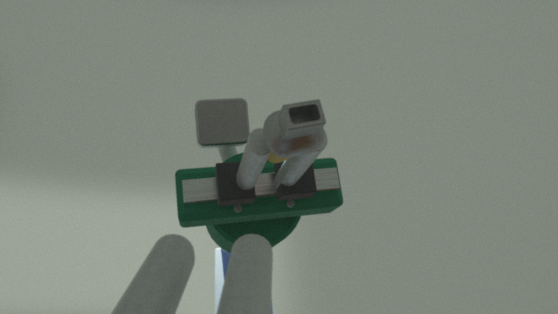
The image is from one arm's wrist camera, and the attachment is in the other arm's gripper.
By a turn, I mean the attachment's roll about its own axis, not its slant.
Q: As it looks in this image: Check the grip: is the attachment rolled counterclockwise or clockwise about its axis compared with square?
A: counterclockwise
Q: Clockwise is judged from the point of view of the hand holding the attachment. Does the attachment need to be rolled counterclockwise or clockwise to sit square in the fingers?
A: counterclockwise
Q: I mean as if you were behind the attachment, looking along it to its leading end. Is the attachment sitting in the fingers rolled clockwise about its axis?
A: yes
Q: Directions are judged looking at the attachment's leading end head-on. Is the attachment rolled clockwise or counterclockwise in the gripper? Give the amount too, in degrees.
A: 6° counterclockwise
